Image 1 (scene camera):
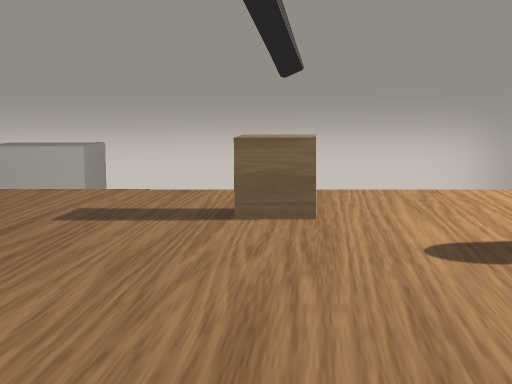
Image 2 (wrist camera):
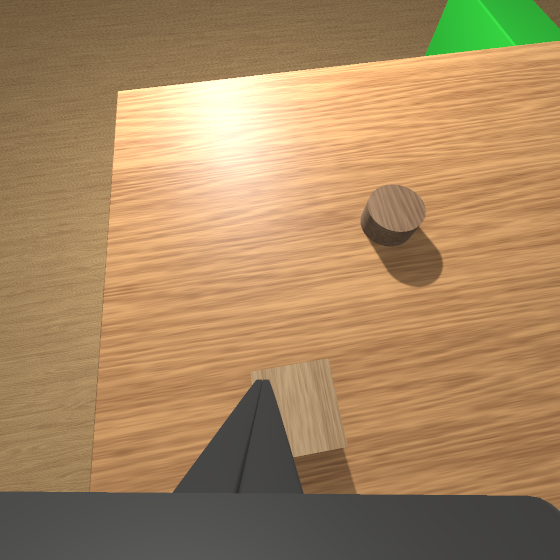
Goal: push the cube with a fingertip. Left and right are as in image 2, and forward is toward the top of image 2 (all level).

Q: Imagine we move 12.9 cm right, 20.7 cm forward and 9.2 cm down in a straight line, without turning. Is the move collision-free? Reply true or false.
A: false
